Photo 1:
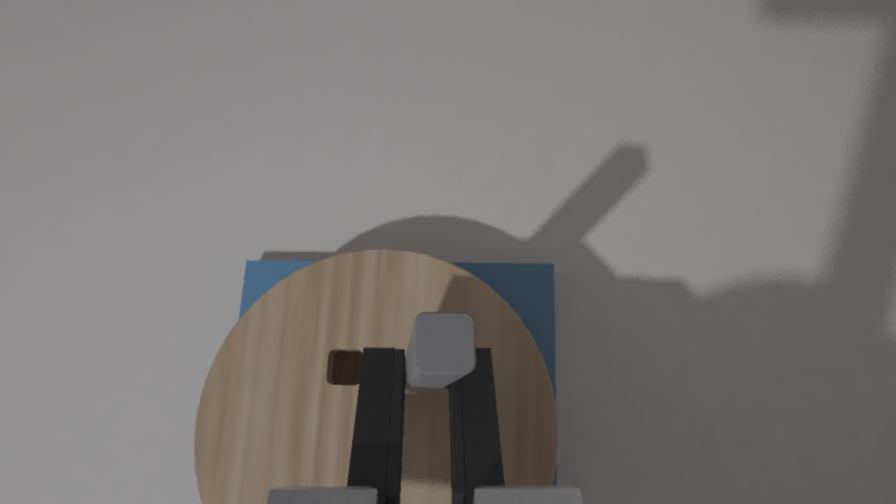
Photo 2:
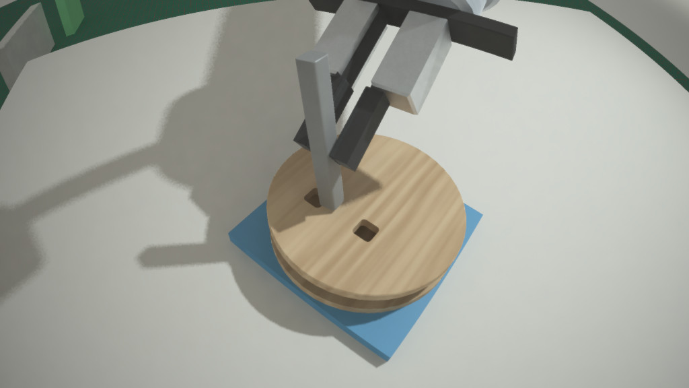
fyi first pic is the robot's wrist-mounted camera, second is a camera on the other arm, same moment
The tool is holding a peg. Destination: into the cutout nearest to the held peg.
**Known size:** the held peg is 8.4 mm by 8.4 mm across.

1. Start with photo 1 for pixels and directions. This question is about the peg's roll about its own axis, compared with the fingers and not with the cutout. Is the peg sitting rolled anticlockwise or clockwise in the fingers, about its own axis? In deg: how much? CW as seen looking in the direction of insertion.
0°

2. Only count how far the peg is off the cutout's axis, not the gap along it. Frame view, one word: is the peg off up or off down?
down

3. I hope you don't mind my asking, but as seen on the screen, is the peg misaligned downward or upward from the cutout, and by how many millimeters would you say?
Downward, 1.6 mm

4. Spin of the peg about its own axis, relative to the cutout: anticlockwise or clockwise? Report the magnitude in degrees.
Anticlockwise, 2°

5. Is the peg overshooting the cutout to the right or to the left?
left

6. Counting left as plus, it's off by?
7.2 mm

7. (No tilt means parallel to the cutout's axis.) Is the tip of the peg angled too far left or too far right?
Too far left

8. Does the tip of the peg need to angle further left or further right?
Further right

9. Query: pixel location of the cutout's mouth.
(449, 370)

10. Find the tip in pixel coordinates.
(420, 376)

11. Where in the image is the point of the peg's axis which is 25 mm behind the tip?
(426, 368)

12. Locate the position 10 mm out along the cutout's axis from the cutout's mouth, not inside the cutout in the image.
(445, 366)

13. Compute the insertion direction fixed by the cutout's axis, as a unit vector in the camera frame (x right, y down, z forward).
[0.09, 0.27, 0.96]

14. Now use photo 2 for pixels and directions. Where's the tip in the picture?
(332, 202)

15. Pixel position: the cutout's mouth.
(316, 197)

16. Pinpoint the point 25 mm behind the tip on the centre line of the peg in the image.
(325, 157)

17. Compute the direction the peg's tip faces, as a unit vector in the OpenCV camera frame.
[0.08, 0.70, 0.71]

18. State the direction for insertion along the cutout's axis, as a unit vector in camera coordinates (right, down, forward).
[-0.08, 0.63, 0.77]

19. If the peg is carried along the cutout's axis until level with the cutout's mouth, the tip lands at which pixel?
(332, 203)

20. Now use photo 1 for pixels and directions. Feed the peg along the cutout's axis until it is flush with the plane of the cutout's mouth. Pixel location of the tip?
(420, 376)
